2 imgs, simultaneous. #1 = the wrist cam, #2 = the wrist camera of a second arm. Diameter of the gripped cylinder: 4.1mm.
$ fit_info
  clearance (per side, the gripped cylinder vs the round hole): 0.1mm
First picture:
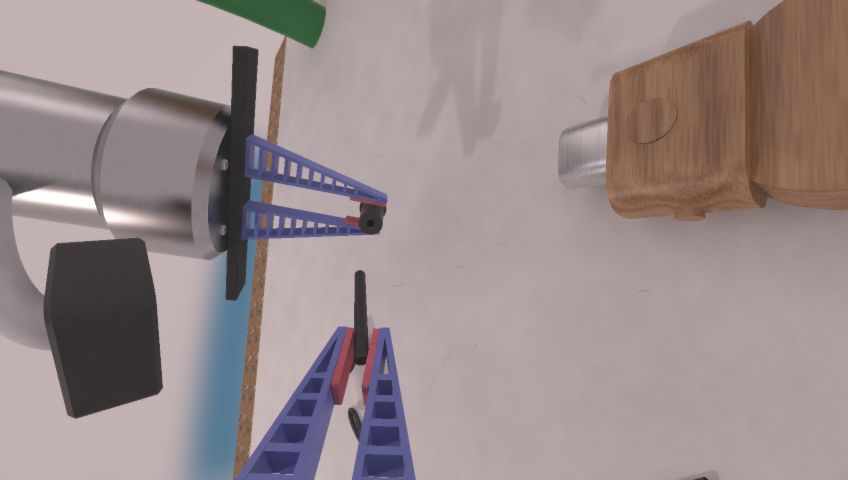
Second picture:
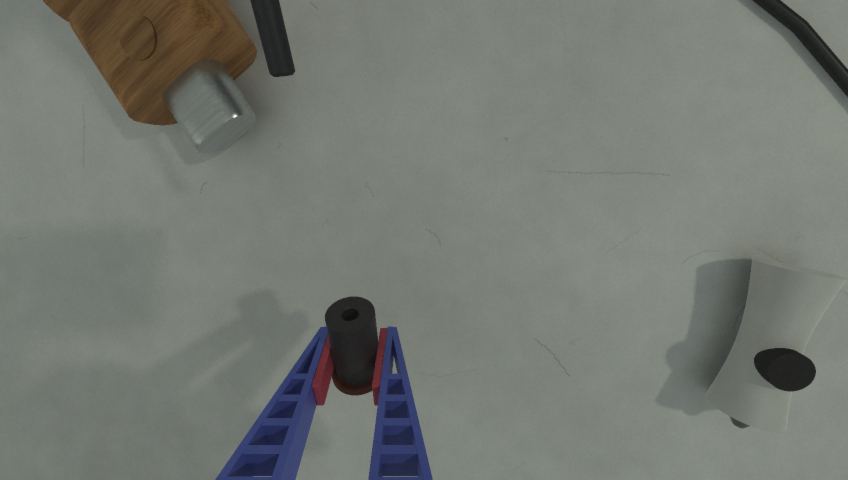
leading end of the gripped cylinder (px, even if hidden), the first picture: (359,274)
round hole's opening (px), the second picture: (350,313)
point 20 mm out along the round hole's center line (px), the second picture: (339,250)
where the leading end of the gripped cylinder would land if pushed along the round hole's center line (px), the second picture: (332,317)
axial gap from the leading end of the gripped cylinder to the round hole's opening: 56.5 mm
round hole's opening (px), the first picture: (370,223)
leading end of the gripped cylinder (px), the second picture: (283,75)
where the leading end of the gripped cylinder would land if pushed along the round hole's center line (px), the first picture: (369,216)
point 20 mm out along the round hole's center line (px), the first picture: (368,241)
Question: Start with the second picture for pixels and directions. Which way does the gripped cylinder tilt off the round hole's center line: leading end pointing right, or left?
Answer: right
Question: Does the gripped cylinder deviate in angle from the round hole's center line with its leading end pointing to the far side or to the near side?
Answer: near side
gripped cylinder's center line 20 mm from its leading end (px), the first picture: (360,303)
